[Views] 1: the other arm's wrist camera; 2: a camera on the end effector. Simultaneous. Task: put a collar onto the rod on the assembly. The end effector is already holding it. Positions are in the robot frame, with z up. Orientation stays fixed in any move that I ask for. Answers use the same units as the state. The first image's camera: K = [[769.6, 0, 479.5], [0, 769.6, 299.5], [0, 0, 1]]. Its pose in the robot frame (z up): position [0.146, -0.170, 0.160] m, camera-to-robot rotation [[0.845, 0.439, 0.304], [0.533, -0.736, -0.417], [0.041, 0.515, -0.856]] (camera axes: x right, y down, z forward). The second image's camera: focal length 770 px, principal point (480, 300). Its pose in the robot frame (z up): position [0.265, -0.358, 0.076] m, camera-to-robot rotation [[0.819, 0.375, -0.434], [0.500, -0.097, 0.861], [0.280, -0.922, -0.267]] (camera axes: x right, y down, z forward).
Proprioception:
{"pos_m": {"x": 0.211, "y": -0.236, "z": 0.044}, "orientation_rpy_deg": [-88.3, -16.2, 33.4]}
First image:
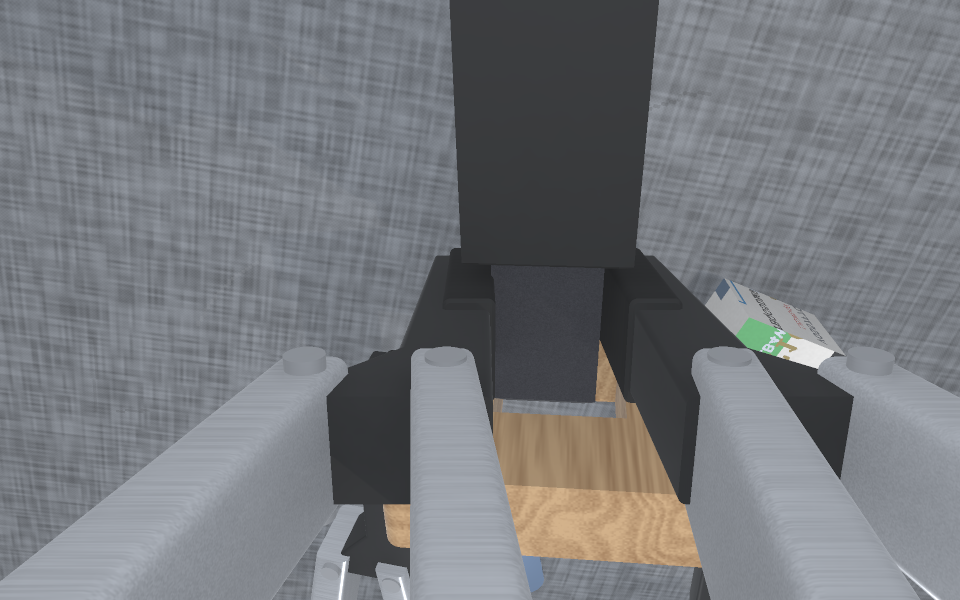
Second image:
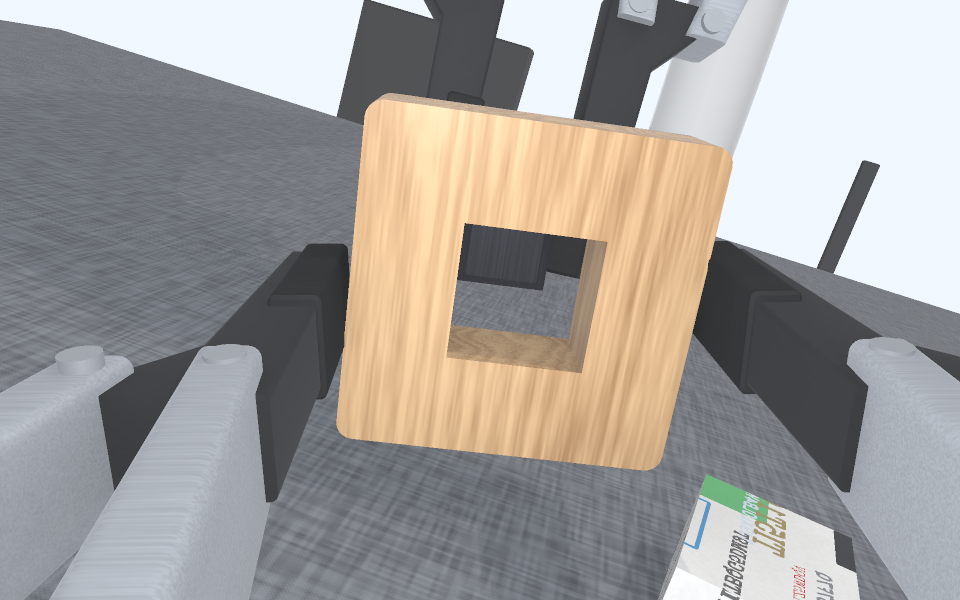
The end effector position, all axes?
{"x": 0.211, "y": -0.236, "z": 0.044}
